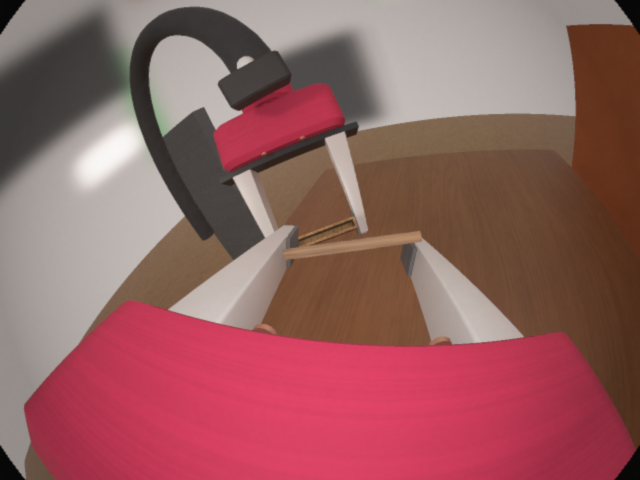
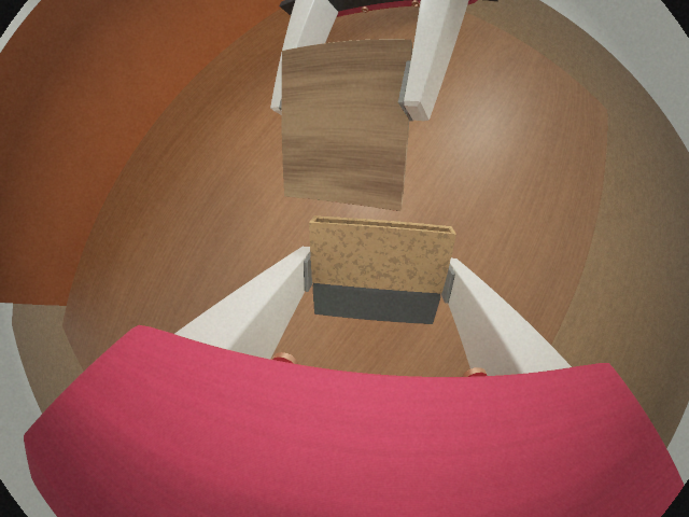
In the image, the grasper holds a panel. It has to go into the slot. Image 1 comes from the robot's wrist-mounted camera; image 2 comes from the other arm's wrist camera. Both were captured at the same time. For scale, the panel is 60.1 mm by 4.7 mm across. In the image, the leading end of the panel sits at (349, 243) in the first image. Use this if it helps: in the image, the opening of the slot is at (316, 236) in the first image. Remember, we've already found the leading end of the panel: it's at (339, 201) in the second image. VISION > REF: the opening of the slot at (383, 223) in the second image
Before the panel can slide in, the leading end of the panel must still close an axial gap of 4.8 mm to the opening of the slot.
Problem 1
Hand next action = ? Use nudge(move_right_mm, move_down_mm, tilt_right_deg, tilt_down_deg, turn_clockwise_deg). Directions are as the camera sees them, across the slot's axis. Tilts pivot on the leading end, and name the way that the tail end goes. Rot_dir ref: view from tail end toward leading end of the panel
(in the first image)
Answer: nudge(-24.9, -5.2, 0, 0, -13)
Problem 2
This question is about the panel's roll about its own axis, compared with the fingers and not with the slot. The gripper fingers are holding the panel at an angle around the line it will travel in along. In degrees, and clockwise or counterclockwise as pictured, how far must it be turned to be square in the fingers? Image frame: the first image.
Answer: 12 degrees, clockwise
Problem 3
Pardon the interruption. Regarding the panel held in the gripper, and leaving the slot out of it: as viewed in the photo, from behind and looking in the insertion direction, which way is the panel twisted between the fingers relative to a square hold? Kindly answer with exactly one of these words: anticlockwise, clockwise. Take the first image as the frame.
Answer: anticlockwise
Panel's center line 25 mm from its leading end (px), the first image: (350, 243)
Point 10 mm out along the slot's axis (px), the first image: (315, 235)
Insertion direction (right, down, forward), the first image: [0.10, 0.00, 1.00]
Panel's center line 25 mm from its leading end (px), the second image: (340, 149)
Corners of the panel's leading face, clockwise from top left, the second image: (284, 196), (289, 194), (401, 208), (400, 211)
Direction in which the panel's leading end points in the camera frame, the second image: [-0.02, 0.87, 0.49]
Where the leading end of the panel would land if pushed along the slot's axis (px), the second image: (339, 210)
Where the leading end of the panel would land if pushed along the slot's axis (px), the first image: (349, 242)
